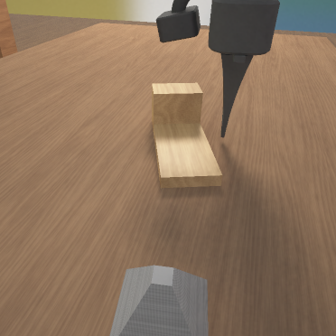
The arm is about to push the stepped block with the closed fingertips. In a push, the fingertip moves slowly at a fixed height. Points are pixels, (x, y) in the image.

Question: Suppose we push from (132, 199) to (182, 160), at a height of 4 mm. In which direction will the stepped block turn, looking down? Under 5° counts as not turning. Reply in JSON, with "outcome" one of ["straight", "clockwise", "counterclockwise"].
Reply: {"outcome": "counterclockwise"}
